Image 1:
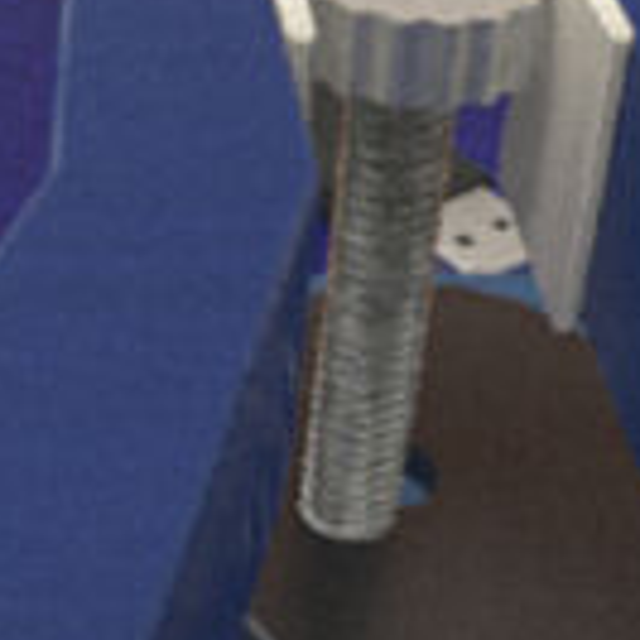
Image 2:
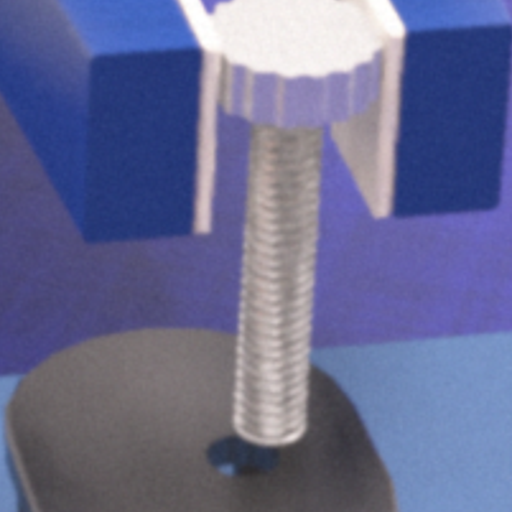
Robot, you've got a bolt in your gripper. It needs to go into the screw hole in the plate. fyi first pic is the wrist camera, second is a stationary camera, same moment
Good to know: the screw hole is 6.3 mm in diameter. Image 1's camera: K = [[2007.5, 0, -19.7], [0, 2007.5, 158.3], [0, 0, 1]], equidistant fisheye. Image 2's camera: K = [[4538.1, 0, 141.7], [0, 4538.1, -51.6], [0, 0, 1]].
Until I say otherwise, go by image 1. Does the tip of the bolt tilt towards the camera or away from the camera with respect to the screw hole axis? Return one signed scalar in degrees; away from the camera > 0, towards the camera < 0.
-1
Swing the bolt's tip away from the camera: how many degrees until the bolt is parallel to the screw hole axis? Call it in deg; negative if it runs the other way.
1
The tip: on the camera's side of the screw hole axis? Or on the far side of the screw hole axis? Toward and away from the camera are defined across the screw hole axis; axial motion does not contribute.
Camera's side
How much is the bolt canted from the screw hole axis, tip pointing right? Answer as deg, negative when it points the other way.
0
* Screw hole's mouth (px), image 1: (389,472)
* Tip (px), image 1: (348,510)
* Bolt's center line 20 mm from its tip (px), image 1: (384,239)
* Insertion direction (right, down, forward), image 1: [0.01, 0.83, 0.55]
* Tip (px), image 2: (269,427)
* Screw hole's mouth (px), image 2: (243,455)
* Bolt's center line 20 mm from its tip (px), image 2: (281,220)
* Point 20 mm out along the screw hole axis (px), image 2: (254,245)
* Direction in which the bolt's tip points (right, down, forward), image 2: [-0.04, 0.89, 0.46]
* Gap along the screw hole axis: 0.000 m
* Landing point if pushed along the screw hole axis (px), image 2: (269,429)
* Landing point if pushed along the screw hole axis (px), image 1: (348,512)
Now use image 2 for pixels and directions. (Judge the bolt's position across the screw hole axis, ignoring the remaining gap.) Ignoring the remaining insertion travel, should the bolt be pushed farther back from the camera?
No.
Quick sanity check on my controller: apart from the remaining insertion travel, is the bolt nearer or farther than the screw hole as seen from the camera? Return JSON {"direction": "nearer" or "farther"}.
{"direction": "farther"}
